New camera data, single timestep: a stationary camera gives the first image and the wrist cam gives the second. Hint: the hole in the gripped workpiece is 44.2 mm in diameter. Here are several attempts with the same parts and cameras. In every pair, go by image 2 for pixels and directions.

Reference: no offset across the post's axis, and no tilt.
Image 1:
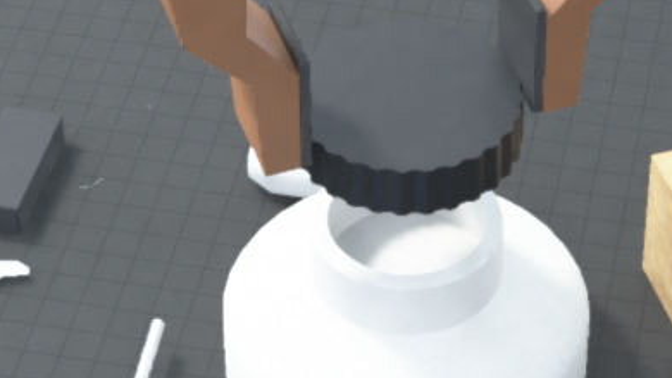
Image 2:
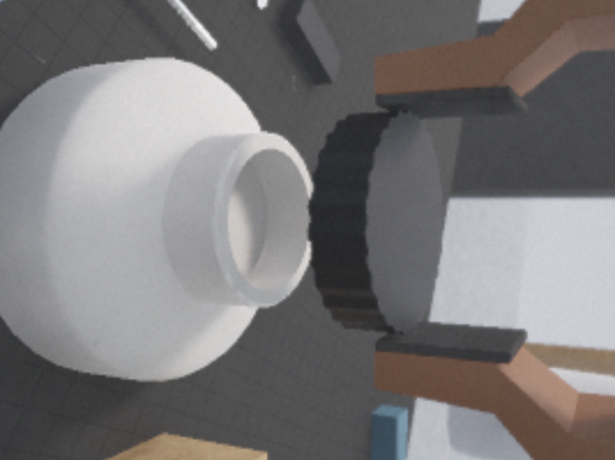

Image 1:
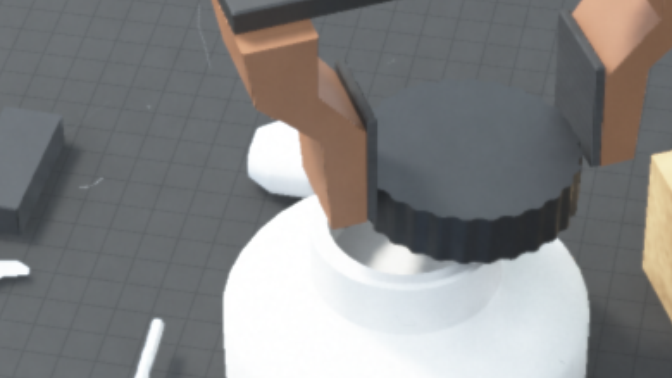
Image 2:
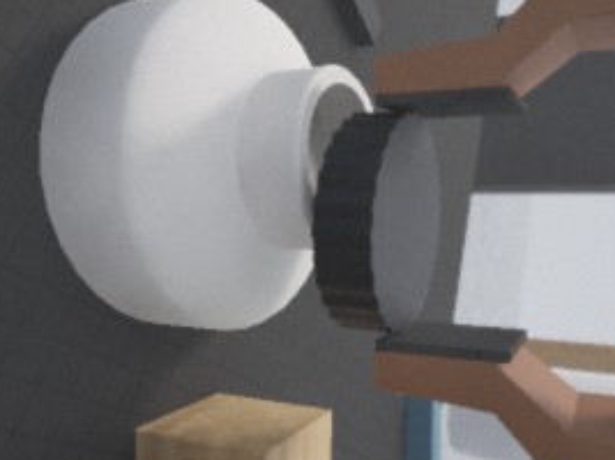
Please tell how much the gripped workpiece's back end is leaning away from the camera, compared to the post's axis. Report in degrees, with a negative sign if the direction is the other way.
2.4
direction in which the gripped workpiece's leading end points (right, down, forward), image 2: [-0.95, -0.05, 0.32]

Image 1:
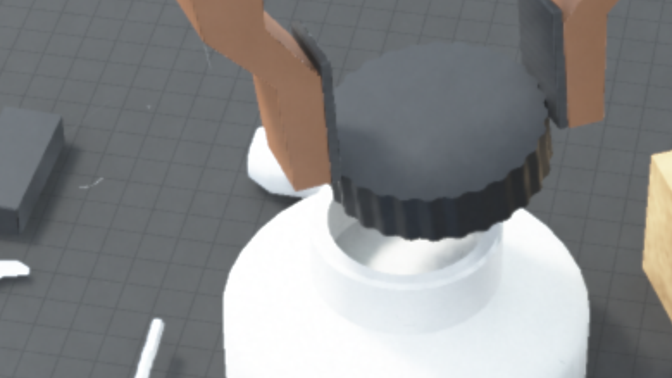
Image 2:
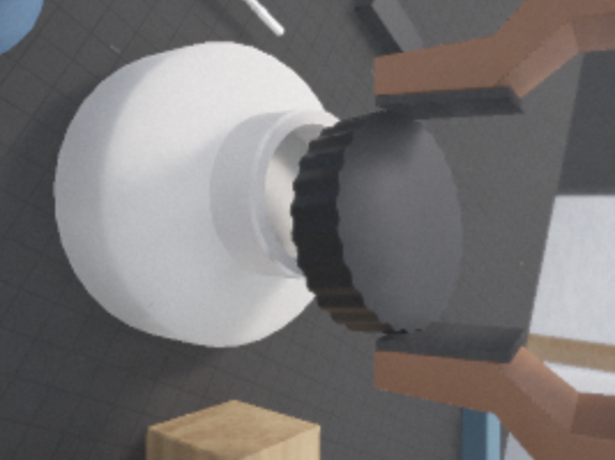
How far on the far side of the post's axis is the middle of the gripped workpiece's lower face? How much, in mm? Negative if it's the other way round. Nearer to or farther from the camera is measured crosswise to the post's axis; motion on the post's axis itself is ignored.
-0.1
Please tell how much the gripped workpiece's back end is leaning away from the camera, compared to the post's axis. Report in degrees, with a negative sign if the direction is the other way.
0.2
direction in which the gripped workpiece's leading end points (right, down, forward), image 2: [-0.82, 0.12, 0.55]

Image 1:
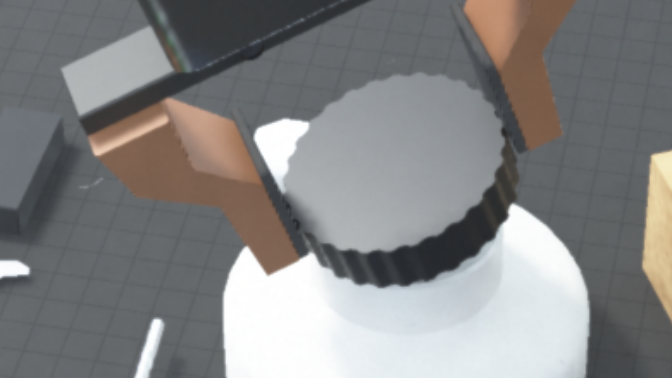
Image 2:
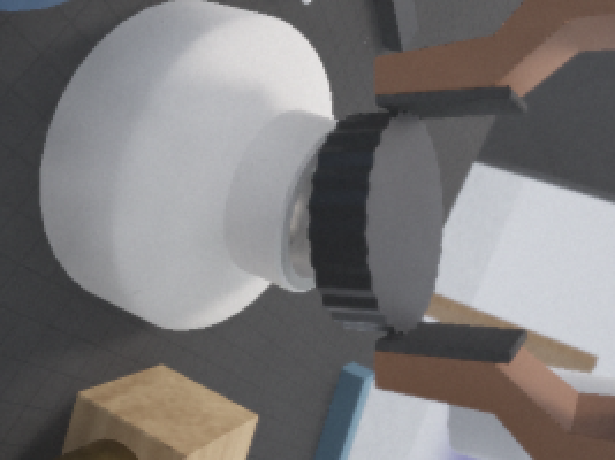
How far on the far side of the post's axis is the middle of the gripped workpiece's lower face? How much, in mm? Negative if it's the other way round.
-3.8
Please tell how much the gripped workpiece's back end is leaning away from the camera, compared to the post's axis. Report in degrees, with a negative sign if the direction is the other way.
-4.0
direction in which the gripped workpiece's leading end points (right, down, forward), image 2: [-0.93, 0.00, 0.36]

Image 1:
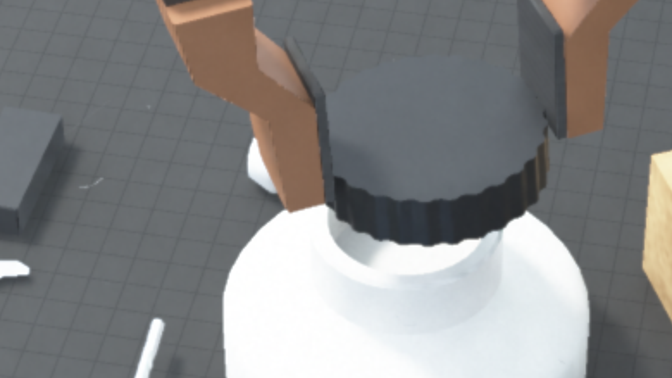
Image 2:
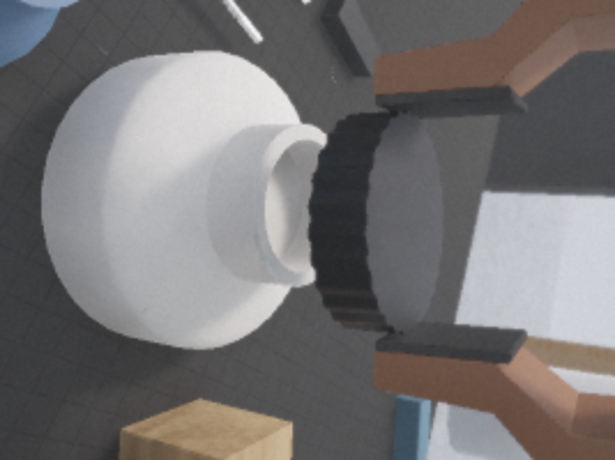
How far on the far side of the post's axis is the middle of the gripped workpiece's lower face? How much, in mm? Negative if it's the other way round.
-9.8
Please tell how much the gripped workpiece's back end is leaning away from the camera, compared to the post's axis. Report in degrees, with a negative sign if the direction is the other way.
3.7
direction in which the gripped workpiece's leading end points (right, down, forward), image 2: [-0.93, 0.00, 0.36]
